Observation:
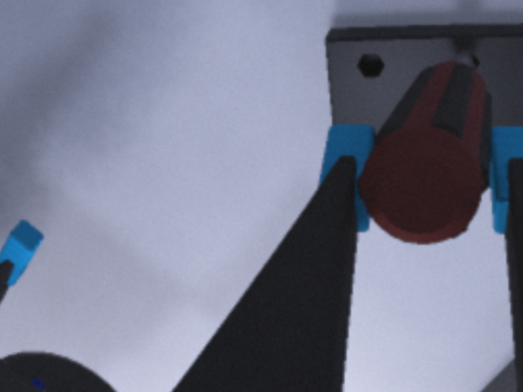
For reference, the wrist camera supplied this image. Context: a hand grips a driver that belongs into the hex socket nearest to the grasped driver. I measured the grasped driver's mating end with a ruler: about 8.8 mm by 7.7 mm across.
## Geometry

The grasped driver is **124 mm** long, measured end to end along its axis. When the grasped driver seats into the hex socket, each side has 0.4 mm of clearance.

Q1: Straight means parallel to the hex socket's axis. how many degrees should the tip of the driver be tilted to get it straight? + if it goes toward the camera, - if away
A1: +10.9°
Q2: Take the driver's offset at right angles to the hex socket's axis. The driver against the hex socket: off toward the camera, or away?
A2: toward the camera
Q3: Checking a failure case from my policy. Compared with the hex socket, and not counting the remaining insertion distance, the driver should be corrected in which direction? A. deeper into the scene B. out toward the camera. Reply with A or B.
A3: A
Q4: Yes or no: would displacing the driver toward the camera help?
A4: No
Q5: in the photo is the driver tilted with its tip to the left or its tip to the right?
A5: right
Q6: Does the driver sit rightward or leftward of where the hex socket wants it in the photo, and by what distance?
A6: Leftward, 1.1 mm
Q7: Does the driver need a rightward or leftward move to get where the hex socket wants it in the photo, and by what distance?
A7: Rightward, 1.1 mm
